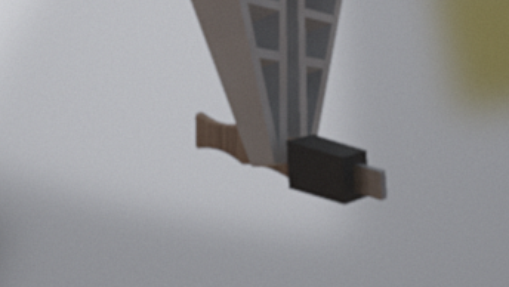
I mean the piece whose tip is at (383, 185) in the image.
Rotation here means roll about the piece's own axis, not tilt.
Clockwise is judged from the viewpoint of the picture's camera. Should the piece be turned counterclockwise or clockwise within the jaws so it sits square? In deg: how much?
12 degrees clockwise
